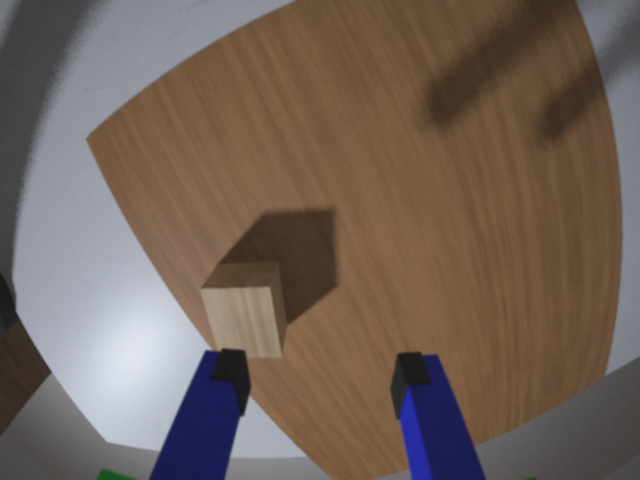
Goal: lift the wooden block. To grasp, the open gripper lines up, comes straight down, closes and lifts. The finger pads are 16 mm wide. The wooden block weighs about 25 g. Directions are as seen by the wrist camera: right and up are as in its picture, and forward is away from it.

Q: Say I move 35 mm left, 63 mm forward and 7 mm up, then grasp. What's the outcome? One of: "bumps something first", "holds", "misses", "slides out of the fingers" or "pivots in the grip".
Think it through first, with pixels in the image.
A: Open fingertips: [211, 308] and [301, 313]
Their height above the table: 15 mm
Way in: clear.
The fingers overlap it by 13 mm from their tips.
Width at the pads: 35 mm
Once gripped, the pads press on it head-on.
Weight: about 25 g
Center of mass: [247, 310], 0 mm horizontally from the middle of where it's gripped
The pads can hold that.
Answer: holds

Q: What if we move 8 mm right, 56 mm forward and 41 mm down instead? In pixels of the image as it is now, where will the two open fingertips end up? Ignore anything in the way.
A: [290, 398] and [381, 398]

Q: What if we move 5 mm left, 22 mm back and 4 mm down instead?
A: [217, 408] and [391, 414]

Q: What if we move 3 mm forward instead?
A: [251, 365] and [391, 368]

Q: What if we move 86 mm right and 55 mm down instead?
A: [465, 471] and [552, 447]

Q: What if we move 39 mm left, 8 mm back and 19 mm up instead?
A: [134, 313] and [274, 325]

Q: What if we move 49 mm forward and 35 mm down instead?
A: [273, 392] and [368, 394]

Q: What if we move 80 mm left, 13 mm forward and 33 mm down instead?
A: [102, 401] and [191, 422]

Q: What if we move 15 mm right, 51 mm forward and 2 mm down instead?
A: [302, 333] and [400, 333]
